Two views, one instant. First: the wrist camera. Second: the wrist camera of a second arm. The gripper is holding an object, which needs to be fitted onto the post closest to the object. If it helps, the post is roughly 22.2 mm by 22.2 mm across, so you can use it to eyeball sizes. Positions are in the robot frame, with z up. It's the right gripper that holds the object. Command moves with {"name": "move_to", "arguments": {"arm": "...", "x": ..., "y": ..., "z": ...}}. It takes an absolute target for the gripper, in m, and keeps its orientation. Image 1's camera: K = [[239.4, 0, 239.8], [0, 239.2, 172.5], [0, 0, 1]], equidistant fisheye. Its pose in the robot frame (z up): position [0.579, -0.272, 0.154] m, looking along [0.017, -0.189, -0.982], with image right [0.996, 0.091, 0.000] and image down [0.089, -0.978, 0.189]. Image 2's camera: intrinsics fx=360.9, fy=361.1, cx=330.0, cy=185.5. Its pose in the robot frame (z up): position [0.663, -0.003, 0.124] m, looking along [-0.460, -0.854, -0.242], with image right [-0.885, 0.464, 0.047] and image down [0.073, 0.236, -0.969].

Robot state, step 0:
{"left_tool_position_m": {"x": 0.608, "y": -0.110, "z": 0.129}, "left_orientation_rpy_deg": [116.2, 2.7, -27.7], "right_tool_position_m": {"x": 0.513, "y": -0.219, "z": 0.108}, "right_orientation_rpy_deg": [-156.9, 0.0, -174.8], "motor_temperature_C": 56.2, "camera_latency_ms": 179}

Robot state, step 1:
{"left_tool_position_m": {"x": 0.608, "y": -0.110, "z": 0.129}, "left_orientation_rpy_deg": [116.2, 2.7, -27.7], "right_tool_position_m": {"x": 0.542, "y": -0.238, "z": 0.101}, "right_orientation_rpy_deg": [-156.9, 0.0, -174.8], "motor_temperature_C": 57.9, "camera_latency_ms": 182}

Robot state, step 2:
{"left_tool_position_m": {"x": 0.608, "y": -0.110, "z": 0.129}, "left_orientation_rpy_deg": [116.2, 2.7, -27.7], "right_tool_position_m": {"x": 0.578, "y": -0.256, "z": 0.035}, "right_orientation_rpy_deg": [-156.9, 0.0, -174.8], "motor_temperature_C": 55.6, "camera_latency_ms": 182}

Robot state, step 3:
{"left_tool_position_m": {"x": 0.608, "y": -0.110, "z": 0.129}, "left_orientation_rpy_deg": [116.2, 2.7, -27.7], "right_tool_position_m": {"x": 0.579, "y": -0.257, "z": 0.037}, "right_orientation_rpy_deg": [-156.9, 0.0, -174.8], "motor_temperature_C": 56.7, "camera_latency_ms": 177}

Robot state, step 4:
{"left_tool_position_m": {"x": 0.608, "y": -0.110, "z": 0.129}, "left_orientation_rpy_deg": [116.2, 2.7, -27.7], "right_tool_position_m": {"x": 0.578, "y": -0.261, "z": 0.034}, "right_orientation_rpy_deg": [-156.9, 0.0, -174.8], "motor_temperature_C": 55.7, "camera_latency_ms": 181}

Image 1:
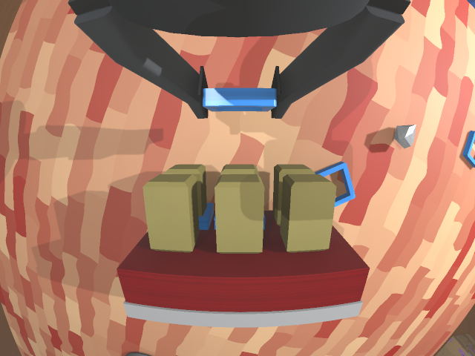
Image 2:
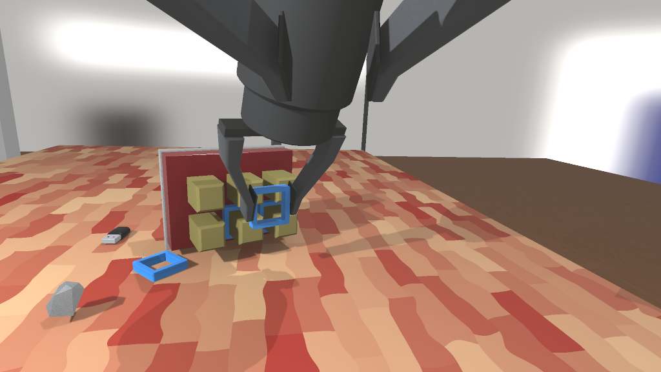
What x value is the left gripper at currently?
0.608

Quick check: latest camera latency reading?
181 ms
